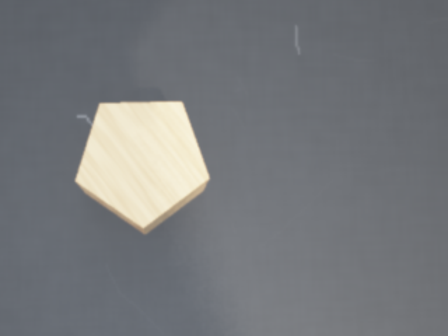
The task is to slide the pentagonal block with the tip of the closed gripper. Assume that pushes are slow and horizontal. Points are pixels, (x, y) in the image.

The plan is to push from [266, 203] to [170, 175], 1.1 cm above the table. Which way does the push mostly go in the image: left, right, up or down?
left

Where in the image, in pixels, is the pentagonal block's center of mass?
[143, 166]

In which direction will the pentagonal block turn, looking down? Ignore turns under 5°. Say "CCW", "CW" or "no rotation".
no rotation
